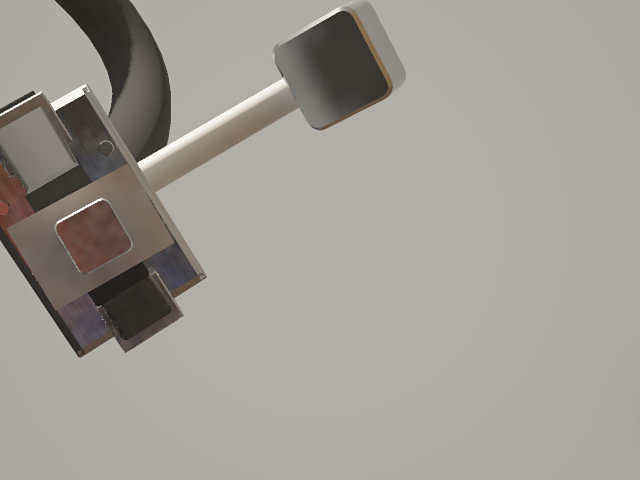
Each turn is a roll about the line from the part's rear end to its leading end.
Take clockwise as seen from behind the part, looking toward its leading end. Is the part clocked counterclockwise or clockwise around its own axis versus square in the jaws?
Counterclockwise

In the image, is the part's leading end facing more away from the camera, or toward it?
Toward
